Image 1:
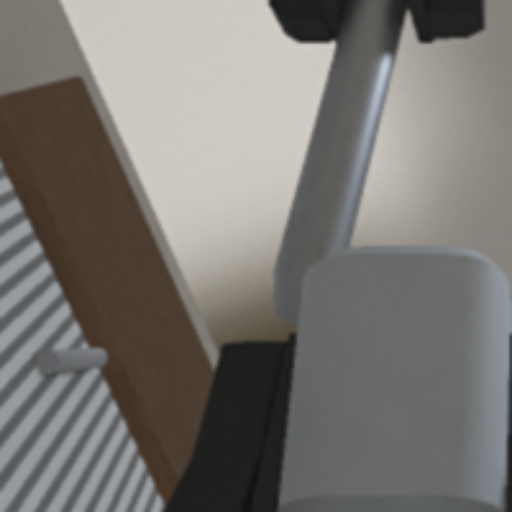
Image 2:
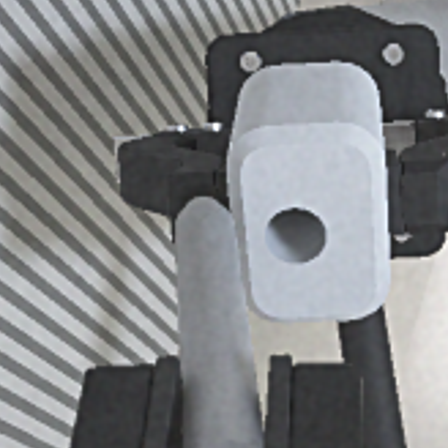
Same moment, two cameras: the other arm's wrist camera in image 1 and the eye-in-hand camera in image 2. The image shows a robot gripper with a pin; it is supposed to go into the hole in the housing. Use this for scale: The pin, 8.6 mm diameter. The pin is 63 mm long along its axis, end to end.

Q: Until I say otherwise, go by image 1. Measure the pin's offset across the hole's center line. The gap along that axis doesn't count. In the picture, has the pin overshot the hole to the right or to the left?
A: It has overshot to the left.
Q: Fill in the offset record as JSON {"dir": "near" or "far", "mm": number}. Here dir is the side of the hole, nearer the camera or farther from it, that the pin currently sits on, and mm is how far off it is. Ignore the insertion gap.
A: {"dir": "far", "mm": 6.9}
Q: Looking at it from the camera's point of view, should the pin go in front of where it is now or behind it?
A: front
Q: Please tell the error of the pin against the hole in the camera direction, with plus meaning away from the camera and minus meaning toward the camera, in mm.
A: +6.9 mm
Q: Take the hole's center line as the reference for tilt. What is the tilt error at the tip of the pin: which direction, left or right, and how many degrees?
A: Left, 7°
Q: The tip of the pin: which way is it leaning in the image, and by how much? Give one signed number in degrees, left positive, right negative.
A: 7°
